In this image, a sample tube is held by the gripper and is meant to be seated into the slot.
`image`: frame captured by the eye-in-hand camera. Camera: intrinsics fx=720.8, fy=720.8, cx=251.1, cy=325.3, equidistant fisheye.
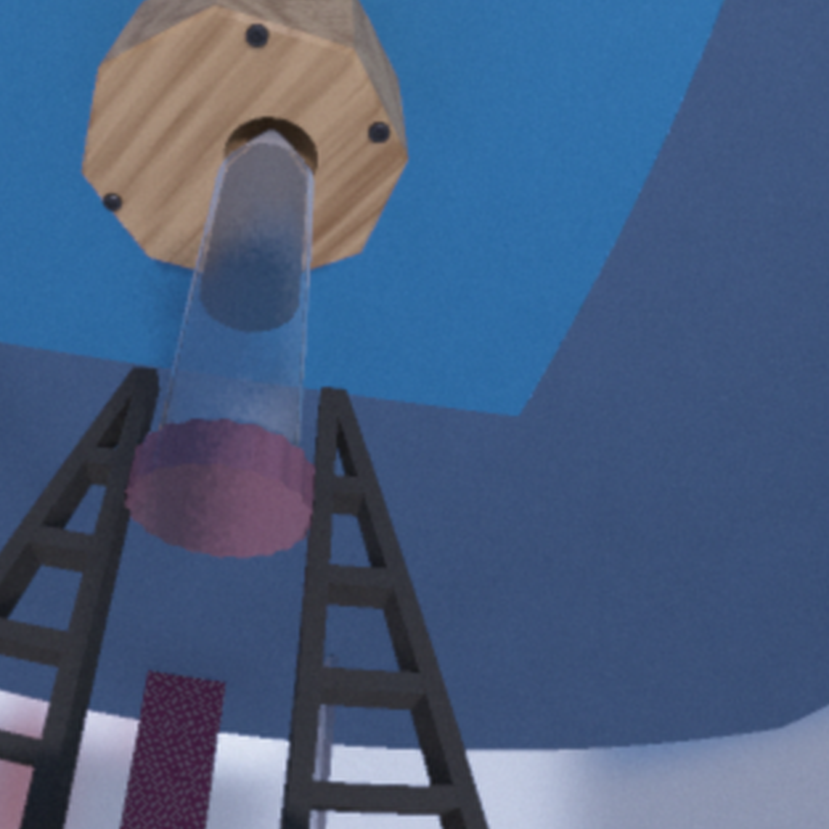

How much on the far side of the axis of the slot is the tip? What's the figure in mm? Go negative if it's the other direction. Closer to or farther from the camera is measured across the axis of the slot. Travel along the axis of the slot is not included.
-6.3
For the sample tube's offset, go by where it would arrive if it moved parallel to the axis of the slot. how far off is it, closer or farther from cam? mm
closer, 6.3 mm
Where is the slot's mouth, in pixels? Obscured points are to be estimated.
[270, 157]
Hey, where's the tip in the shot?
[271, 140]
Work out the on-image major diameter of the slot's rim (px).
95 px
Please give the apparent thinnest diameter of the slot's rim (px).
79 px
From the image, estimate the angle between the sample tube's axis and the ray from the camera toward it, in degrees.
31 degrees
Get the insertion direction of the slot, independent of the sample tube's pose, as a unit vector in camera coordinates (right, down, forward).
[0.11, -0.71, 0.69]
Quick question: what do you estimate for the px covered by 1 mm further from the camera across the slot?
2.8
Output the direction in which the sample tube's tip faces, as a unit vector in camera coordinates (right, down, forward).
[0.09, -0.71, 0.70]
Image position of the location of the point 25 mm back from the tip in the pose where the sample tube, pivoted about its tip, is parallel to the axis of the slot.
[263, 188]
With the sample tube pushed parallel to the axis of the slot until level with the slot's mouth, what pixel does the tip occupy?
[271, 140]
